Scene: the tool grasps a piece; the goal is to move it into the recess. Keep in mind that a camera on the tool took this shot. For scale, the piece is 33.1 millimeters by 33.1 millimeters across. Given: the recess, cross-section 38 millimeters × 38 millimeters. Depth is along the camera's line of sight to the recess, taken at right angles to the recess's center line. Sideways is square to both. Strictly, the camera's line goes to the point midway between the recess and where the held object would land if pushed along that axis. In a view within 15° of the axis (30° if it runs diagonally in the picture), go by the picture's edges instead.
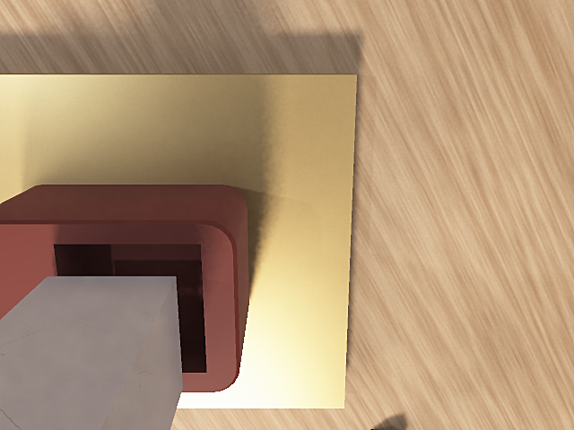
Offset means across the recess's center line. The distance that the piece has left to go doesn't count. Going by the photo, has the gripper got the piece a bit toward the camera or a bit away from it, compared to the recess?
A bit away from the camera, 6.5 mm.

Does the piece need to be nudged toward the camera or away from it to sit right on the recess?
Toward it
